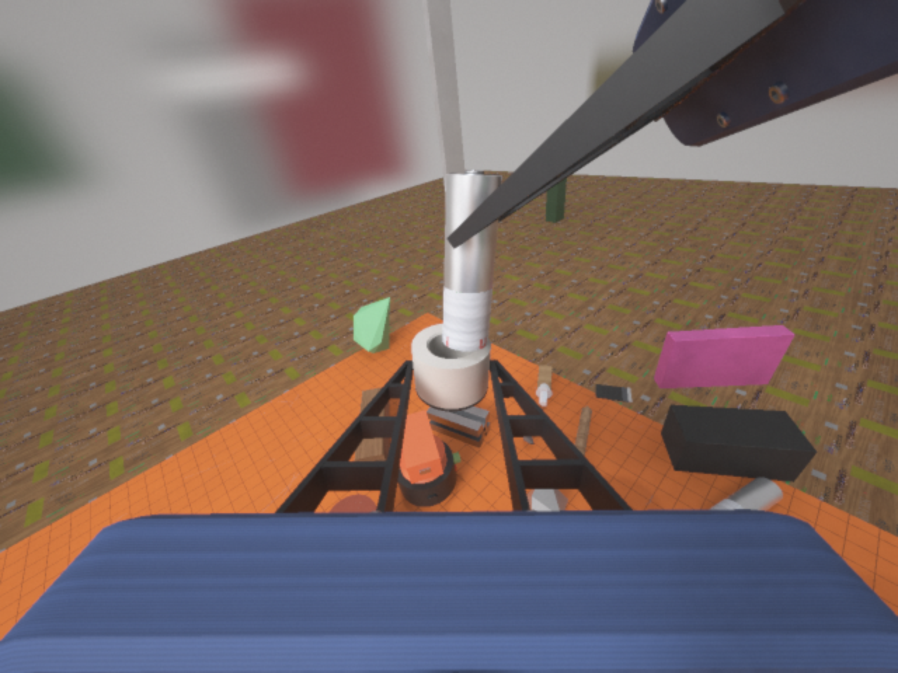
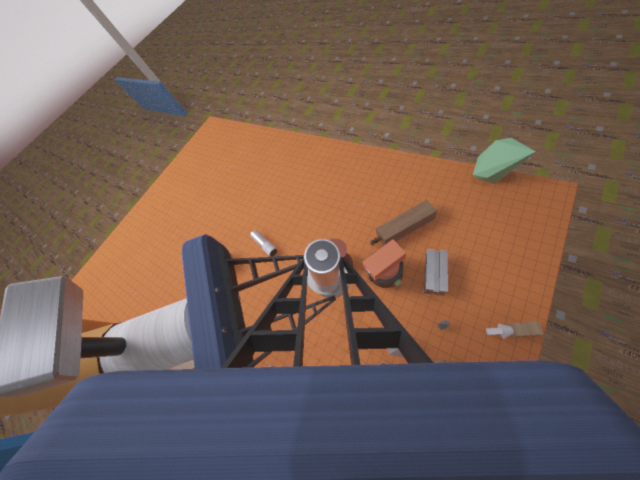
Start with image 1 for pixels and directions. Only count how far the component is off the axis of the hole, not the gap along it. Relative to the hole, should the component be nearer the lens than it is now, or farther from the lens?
Farther
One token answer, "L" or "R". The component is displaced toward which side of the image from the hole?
R
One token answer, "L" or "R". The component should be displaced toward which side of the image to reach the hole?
L
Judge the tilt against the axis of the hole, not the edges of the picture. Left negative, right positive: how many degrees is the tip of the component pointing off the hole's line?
-2°
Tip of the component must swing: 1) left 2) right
2
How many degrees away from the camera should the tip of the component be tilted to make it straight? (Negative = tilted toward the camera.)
9°
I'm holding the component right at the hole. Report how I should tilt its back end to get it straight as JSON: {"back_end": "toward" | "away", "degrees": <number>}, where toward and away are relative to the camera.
{"back_end": "toward", "degrees": 9}
